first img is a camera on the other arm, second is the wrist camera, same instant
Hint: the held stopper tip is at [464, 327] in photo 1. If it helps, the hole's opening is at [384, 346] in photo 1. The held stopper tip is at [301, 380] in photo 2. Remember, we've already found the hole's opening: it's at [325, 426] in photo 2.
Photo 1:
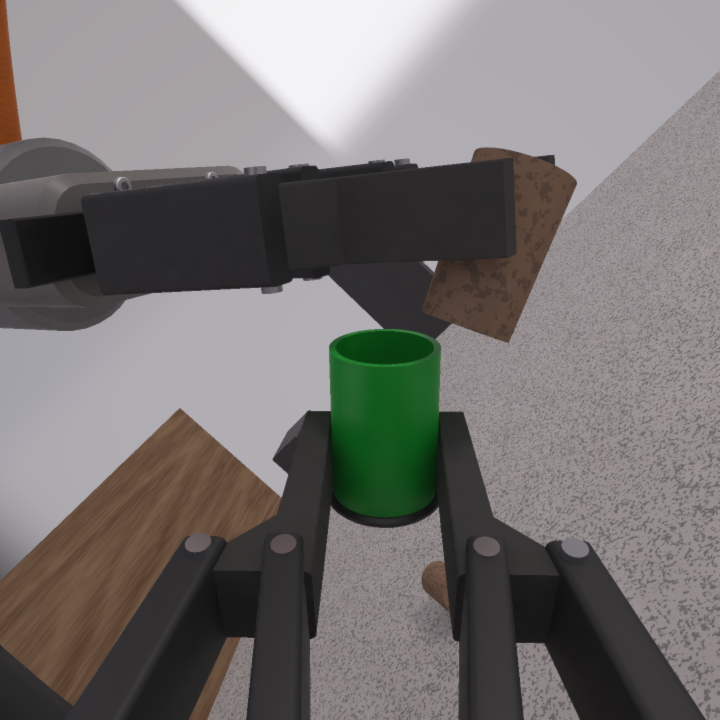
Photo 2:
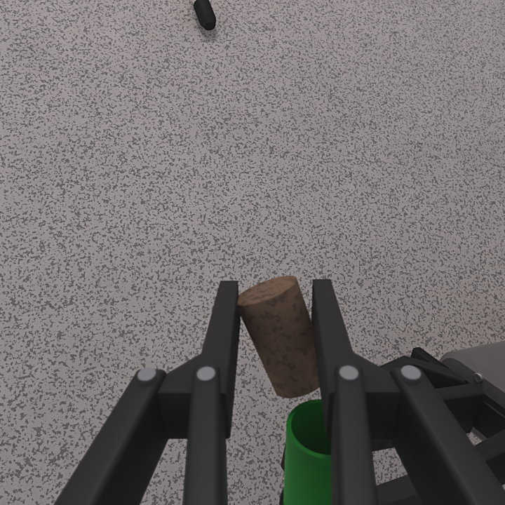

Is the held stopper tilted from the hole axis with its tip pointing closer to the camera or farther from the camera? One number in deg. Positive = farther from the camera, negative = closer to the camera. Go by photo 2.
-9

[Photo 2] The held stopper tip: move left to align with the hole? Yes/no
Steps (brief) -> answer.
Tip at [301, 380], hole at [325, 426]
Gap along the axis ≈ 5.0 mm
Pushed straight in, it lands at [300, 391]
Its miss has a component of 26.6 px left
Scale that way ≈ 2.98 px/mm
Offset = 26.6 / 2.98 = 8.9 mm
Final answer: no

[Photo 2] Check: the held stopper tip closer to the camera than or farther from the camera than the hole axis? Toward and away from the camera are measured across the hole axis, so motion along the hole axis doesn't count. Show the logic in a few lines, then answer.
Photo 2: tip at [301, 380], hole at [325, 426]
Photo 1: tip at [464, 327], hole at [384, 346]
Let g be the gap along the axis, d the offset away from photo 2's camera, and s the offset to the right in photo 2
s ≈ -9.0 mm
In photo 2 it looks 13.9 mm out along the axis: 0.71 g + 0.71 d + 0.03 s = 13.9
In photo 1 it looks 4.2 mm out along the axis: 0.94 g - 0.2 d - 0.28 s = 4.2
Solving: g = 5.0 mm, d = 15.0 mm
Final answer: farther

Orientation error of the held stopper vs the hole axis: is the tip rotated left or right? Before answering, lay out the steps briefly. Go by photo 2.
Tip at [301, 380]
30 mm back along its center line: [271, 304]
If it were straight, that would be at [305, 307]
The difference has a component of 35.0 px left
At about 3.01 px/mm, that's 35.0 / 3.01 = 11.6 mm
Its rear end leans asin(11.6 / 30) = 23° that way, so its tip points right
Final answer: right
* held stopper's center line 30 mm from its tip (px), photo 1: [514, 194]
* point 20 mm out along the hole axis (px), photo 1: [384, 258]
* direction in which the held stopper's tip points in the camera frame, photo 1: [-0.34, 0.93, 0.12]
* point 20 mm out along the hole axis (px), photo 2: [329, 377]
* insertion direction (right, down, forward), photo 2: [0.00, 0.91, 0.41]
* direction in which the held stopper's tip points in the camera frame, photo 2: [0.36, 0.91, 0.18]
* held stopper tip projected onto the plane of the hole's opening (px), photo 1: [463, 348]
